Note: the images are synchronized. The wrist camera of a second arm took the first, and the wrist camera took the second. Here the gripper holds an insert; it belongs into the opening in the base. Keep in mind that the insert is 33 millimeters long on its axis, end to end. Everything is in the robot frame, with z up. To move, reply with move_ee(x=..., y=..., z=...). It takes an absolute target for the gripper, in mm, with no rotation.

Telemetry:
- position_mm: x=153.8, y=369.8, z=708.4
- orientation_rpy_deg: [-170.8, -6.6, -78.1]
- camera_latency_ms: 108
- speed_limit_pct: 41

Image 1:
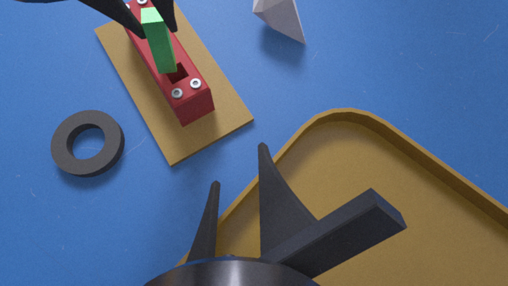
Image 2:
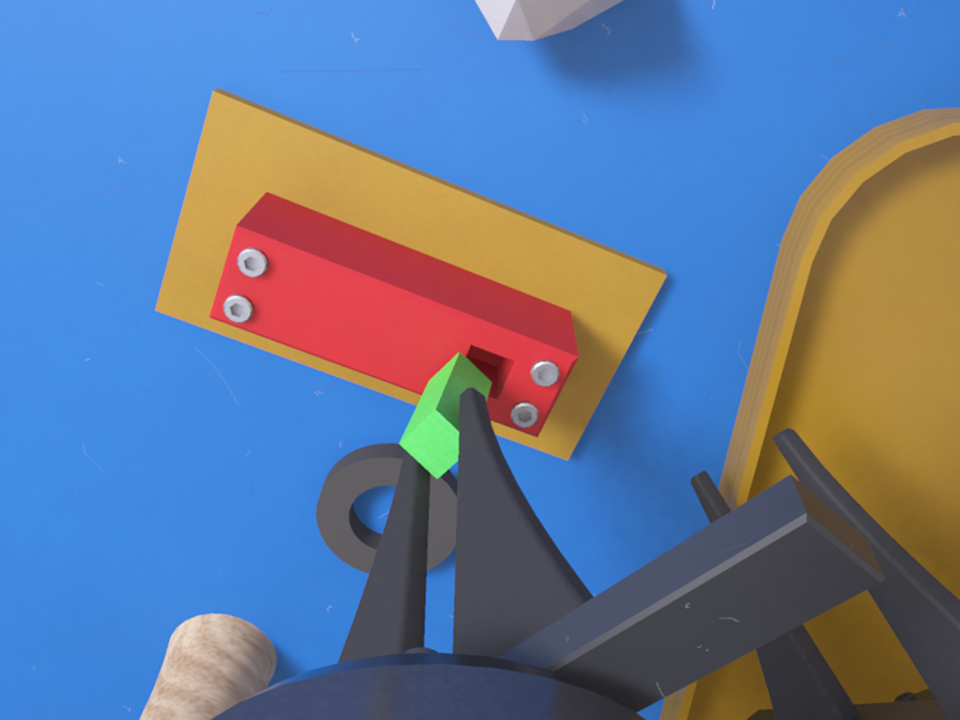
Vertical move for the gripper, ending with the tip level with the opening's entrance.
move_ee(x=153.8, y=369.8, z=705.6)
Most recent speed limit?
41%
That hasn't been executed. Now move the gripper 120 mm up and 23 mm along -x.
move_ee(x=130.8, y=369.8, z=828.4)
